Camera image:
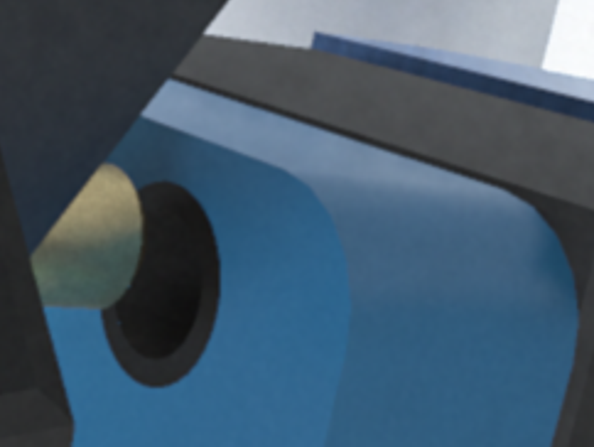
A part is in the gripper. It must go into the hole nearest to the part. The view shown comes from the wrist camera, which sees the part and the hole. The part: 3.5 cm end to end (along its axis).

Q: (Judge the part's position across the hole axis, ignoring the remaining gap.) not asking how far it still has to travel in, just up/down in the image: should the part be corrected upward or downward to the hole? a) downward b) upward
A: a
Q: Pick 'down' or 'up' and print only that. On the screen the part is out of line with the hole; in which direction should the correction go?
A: down
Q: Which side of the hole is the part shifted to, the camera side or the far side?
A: The far side, 1.2 mm.
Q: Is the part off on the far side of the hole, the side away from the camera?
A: Yes
